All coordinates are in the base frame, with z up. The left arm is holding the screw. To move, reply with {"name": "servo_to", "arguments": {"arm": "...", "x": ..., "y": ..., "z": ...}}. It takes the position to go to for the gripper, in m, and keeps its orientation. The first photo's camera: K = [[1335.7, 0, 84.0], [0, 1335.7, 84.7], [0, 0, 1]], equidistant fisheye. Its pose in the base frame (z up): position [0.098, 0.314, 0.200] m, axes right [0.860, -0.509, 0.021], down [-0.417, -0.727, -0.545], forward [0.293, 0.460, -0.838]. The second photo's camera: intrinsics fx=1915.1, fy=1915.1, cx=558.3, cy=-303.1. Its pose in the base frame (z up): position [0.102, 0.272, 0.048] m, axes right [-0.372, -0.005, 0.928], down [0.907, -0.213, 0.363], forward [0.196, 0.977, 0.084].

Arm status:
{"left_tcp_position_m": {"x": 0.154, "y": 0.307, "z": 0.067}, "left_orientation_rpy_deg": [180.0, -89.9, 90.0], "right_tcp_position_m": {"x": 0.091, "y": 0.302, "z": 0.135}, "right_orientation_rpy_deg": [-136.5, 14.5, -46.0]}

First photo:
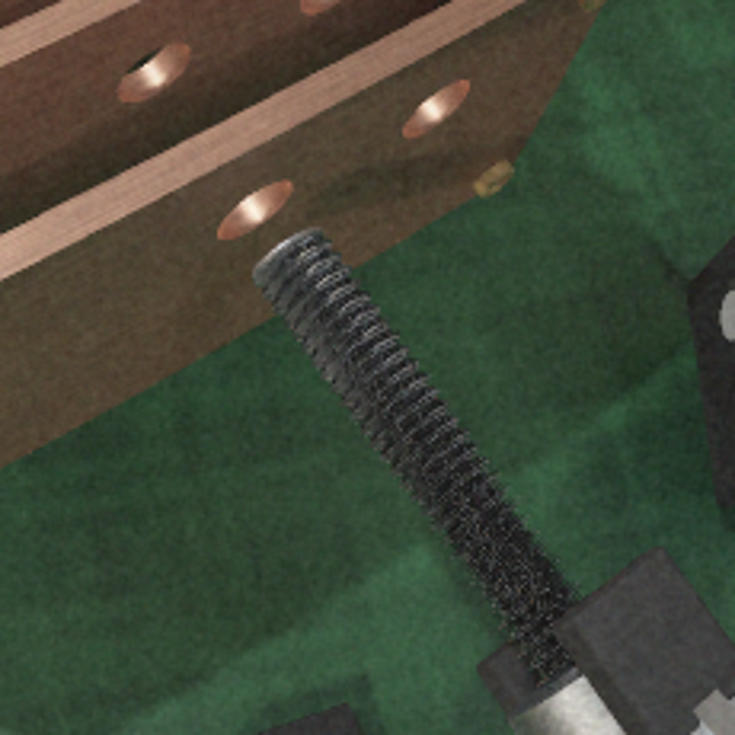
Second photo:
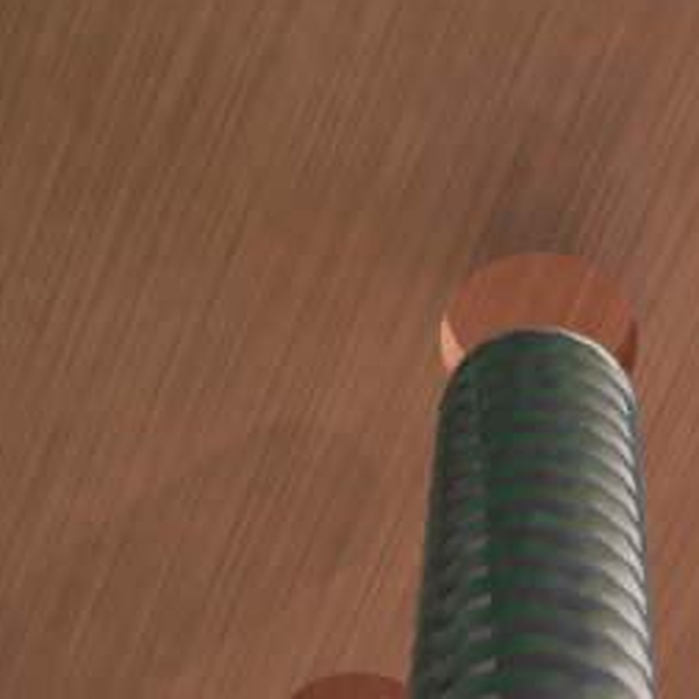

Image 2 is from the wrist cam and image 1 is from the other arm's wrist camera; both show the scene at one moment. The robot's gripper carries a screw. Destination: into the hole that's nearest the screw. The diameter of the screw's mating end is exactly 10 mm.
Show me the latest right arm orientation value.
[-136.5, 14.5, -46.0]

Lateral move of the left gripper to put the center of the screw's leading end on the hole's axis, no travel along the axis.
{"name": "servo_to", "arguments": {"arm": "left", "x": 0.154, "y": 0.307, "z": 0.067}}
